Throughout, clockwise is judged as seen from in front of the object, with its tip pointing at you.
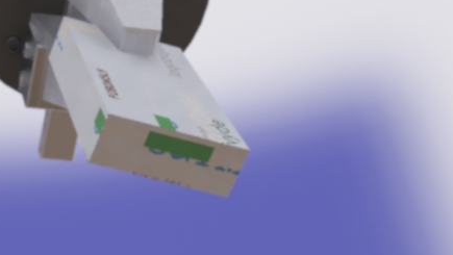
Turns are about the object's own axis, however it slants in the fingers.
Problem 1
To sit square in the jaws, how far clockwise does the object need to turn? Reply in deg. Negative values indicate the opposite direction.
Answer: -10
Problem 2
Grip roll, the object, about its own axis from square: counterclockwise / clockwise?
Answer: Clockwise
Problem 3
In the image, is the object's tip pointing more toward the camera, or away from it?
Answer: Toward
